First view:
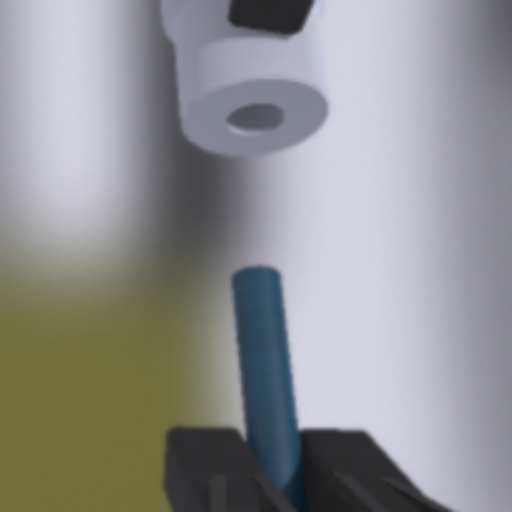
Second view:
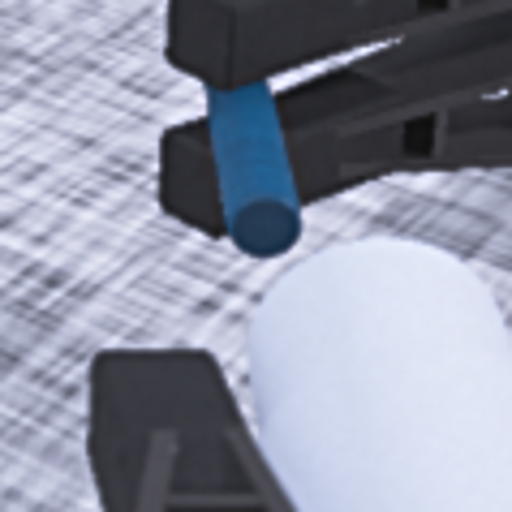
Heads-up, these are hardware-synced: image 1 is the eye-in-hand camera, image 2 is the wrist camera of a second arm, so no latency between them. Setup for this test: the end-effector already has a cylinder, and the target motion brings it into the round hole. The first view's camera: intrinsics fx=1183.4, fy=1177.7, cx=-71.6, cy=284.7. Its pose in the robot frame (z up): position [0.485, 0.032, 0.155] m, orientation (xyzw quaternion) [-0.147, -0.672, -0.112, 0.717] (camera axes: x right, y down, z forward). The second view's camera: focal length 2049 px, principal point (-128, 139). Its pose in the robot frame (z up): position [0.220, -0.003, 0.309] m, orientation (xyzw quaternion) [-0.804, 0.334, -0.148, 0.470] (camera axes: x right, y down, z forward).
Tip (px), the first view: (255, 274)
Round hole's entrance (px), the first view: (255, 119)
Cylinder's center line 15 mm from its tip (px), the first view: (266, 379)
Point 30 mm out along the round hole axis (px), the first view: (277, 320)
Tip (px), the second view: (265, 228)
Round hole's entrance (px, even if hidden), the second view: (373, 347)
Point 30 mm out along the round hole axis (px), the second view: (326, 177)
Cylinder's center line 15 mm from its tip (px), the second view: (250, 154)
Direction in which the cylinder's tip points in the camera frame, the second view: [-0.08, 0.43, -0.90]
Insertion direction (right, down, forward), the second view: [-0.08, 0.43, -0.90]
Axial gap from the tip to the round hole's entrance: 20.5 mm
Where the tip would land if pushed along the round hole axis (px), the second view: (291, 350)
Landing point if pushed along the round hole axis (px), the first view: (242, 144)
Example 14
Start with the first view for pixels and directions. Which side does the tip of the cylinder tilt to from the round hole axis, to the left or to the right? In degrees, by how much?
0 degrees
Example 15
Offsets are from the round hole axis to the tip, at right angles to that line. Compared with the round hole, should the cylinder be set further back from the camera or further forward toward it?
Further forward
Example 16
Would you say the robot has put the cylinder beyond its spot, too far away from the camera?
Yes
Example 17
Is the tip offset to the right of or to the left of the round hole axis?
Left
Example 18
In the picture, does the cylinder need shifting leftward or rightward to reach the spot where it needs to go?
It needs shifting rightward.
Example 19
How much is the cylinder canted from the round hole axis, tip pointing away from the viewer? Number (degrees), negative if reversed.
0
